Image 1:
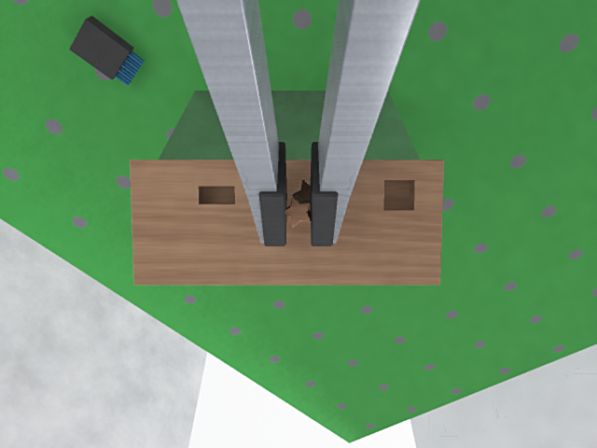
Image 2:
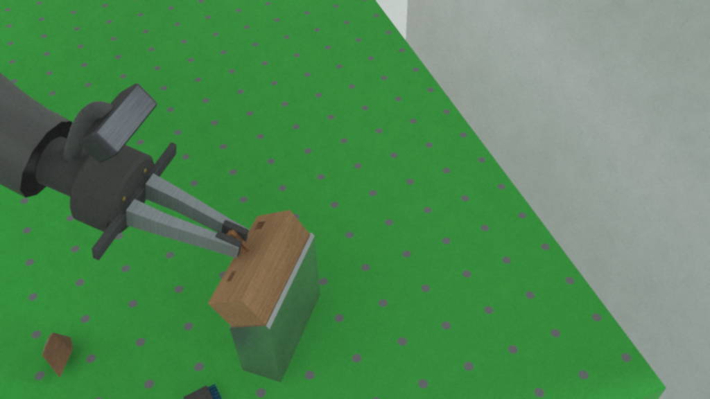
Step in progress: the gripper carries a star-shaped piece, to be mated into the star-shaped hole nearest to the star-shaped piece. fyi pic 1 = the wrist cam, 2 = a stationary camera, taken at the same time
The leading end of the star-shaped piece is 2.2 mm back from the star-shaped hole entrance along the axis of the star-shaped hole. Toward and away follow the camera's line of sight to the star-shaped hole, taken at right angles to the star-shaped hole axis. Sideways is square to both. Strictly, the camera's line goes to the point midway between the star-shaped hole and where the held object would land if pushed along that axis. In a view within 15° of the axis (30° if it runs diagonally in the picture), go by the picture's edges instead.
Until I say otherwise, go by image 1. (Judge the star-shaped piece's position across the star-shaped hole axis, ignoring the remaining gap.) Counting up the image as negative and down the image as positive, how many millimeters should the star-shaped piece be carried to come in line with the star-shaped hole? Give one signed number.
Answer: -4 mm

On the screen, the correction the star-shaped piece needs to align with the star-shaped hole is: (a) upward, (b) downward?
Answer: (a) upward

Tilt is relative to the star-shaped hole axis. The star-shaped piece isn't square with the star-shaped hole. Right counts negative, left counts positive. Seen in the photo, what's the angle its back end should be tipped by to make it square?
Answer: -2°
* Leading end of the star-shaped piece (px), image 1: [300, 207]
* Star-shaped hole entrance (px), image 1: [308, 195]
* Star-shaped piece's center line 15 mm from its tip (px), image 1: [298, 210]
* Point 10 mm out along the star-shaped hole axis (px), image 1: [308, 196]
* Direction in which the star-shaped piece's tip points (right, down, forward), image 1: [0.04, -0.09, 1.00]
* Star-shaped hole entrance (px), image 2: [246, 250]
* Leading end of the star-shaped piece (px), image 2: [246, 250]
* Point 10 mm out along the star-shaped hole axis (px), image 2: [239, 242]
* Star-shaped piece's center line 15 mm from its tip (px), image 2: [235, 239]
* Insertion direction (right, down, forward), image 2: [0.51, 0.68, 0.52]
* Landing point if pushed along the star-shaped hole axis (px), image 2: [247, 251]
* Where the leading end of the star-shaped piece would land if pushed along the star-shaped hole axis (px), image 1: [300, 207]
